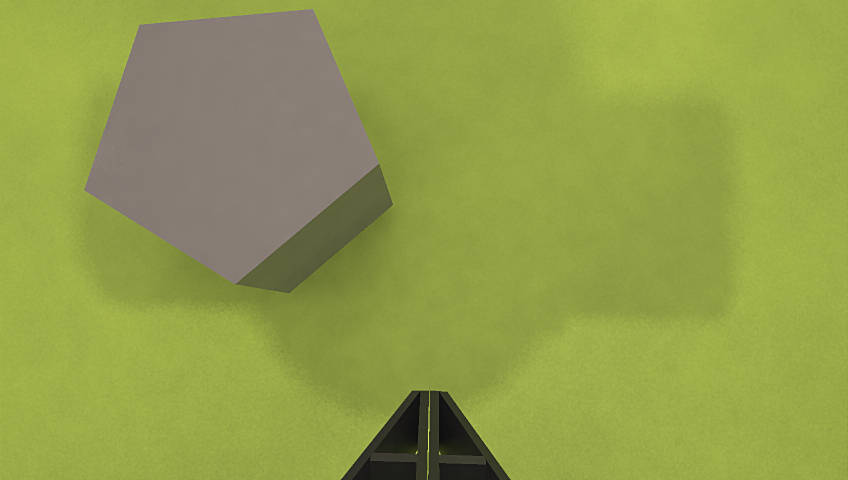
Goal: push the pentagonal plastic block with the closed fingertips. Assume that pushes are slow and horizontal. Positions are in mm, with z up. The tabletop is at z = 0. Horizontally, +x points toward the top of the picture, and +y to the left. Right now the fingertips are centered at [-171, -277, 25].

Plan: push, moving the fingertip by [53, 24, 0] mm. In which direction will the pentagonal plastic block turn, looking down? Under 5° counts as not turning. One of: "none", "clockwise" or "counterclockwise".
counterclockwise
